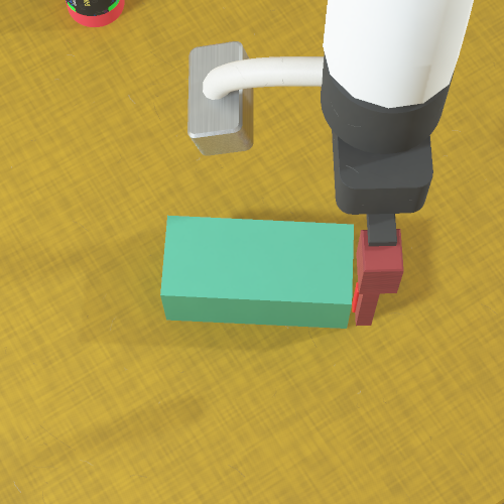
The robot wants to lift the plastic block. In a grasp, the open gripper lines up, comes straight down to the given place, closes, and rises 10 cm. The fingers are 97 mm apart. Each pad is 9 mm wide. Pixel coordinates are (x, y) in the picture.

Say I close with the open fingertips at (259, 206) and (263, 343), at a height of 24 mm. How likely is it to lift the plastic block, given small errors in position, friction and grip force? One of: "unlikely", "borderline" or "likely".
likely
